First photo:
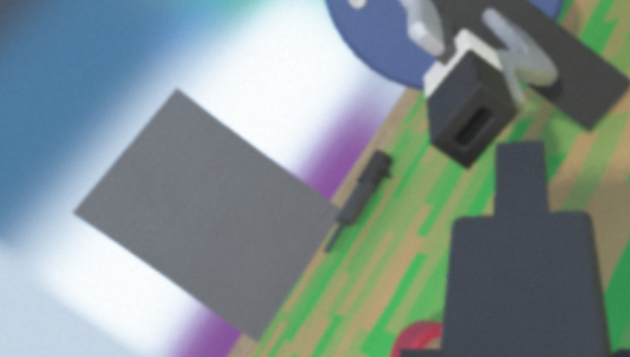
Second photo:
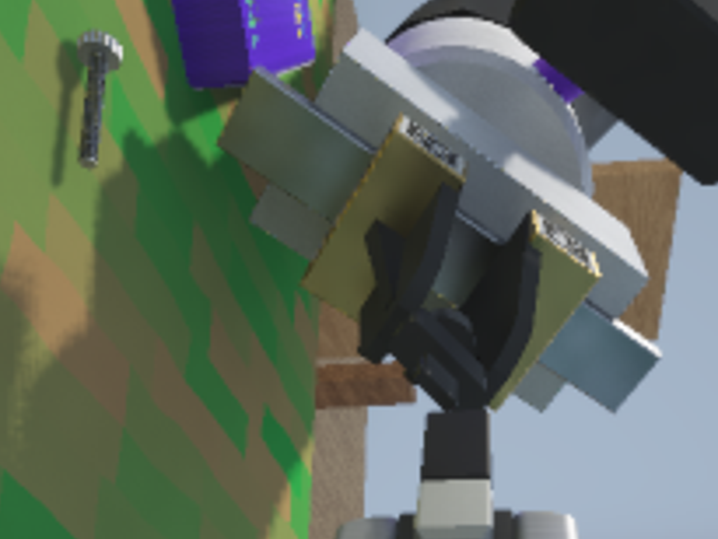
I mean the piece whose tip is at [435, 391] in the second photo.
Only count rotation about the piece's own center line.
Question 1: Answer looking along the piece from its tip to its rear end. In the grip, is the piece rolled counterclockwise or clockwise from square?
clockwise
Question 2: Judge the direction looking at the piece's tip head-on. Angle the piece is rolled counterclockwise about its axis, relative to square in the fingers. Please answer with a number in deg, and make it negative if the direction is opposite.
-11
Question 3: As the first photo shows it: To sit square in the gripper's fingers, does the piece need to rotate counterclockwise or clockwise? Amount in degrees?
11° clockwise
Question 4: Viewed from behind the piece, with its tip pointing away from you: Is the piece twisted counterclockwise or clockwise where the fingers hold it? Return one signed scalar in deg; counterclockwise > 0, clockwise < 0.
+11
